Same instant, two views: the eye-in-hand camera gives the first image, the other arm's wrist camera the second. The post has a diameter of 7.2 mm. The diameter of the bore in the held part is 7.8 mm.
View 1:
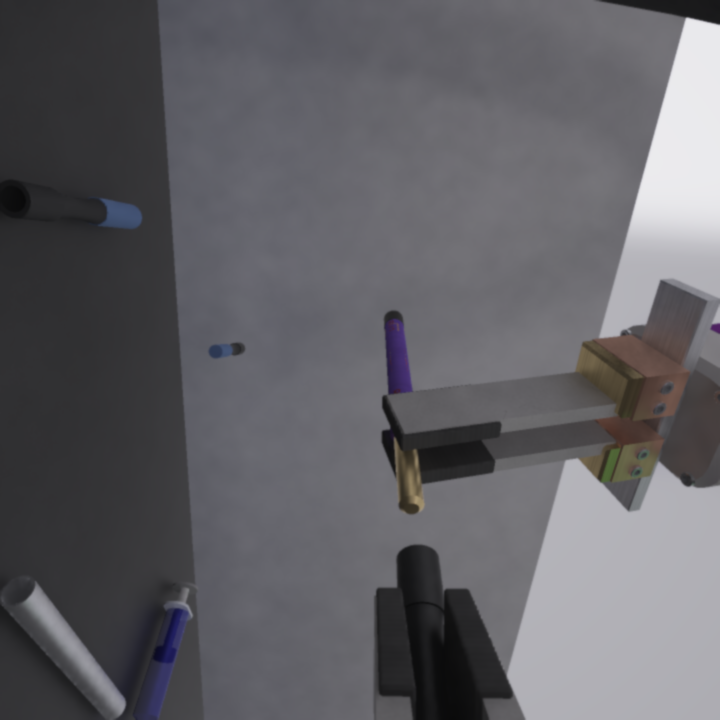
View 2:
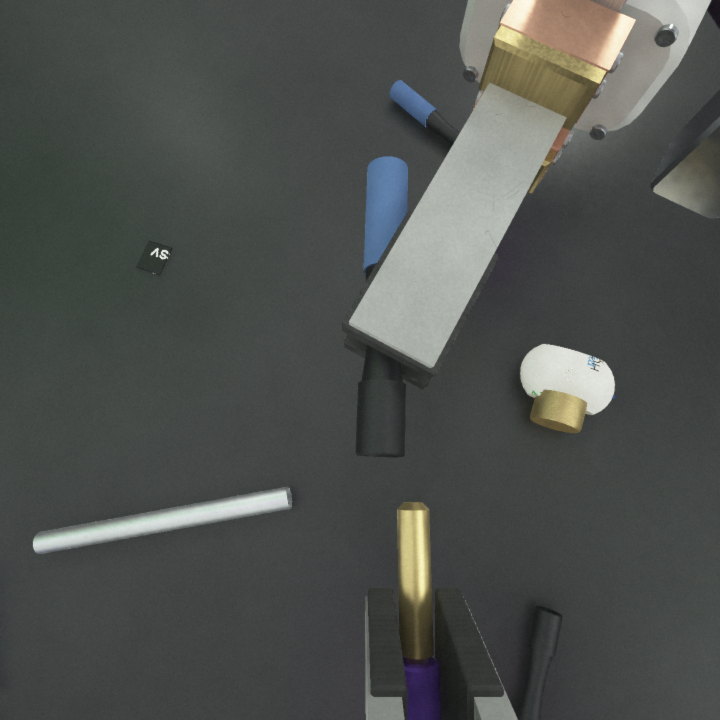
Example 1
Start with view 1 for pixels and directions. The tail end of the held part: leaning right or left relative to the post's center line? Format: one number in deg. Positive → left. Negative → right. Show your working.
Leading end at (417, 558)
30 mm back along its center line: (427, 677)
If it were straight, that would be at (429, 680)
The difference has a component of 2.2 px left
At about 4.79 px/mm, that's 2.2 / 4.79 = 0.5 mm
Its tail end leans asin(0.5 / 30) = 1° that way, so its leading end points right
So: 1

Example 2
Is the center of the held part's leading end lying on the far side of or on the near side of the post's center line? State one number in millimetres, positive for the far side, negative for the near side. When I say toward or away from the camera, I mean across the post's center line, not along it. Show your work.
View 1: leading end at (417, 558), post at (411, 508)
View 2: leading end at (380, 455), post at (412, 502)
Let g be the gap along the axis, d the offset away from view 1's camera, and s the offset to the right in view 1
s ≈ 0.3 mm
In view 1 it looks 12.7 mm out along the axis: 0.73 g + 0.69 d = 12.7
In view 2 it looks -7.2 mm across the axis (right is positive): -0.98 d + 0.22 s = -7.2
Solving: g = 10.4 mm, d = 7.4 mm
So: 7.4

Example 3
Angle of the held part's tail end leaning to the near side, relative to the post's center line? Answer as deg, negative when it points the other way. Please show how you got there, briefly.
Leading end at (417, 558)
30 mm back along its center line: (427, 677)
If it were straight, that would be at (429, 680)
The difference has a component of 3.1 px to the near side
At about 2.62 px/mm, that's 3.1 / 2.62 = 1.2 mm
Its tail end leans asin(1.2 / 30) = 2° that way, so its leading end points to the far side
So: 2
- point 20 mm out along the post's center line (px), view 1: (417, 572)
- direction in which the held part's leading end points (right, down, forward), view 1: [0.04, -0.46, 0.89]
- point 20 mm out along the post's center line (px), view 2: (410, 414)
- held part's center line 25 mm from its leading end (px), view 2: (382, 350)
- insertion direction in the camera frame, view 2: [0.00, 0.97, -0.23]
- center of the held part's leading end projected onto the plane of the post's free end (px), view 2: (380, 502)
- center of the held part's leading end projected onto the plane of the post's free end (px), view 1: (414, 527)

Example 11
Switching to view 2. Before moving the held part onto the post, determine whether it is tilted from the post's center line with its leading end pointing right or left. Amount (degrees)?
2 degrees left

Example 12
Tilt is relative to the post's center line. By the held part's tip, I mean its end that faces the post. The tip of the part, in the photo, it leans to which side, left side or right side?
left
